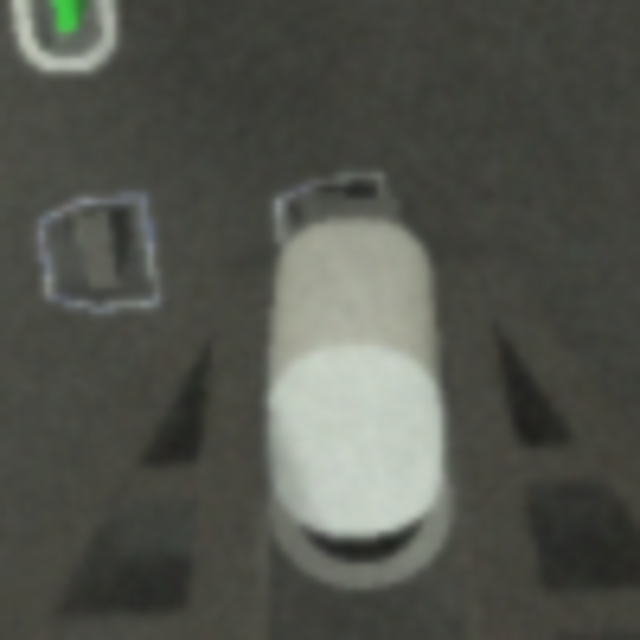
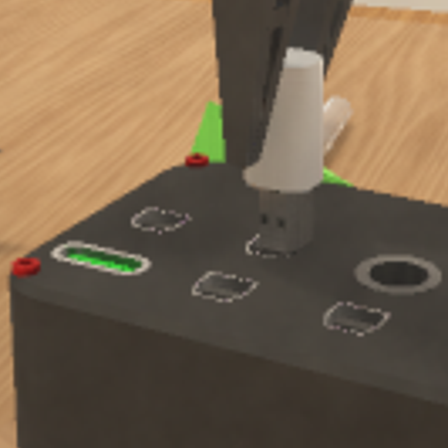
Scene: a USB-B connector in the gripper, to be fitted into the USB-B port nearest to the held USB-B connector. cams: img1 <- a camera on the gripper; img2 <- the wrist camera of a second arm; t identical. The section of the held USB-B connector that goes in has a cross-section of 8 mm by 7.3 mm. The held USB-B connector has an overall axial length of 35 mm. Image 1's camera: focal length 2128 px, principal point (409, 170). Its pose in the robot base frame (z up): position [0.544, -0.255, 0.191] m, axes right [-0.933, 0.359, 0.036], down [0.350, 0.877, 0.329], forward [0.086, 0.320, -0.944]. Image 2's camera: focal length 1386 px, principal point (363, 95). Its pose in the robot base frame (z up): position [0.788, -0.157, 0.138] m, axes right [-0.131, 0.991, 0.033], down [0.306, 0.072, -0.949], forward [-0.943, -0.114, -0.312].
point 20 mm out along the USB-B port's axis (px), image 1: (335, 337)
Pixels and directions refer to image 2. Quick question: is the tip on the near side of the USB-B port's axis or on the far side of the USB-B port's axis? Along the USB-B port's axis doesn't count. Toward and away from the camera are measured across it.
far side
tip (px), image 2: (283, 243)
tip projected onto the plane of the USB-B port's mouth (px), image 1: (354, 245)
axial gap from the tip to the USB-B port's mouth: 0.2 mm
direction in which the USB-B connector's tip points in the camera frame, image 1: [-0.03, -0.32, 0.95]
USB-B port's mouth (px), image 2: (273, 246)
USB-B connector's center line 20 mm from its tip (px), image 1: (355, 348)
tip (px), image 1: (354, 246)
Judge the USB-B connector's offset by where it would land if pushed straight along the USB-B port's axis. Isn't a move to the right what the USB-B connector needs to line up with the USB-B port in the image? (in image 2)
No
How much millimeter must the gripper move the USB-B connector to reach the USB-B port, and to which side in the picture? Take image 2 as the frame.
1.6 mm to the left
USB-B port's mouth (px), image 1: (334, 233)
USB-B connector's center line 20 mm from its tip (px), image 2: (283, 137)
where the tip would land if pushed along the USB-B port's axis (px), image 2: (283, 244)
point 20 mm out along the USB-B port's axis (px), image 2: (275, 140)
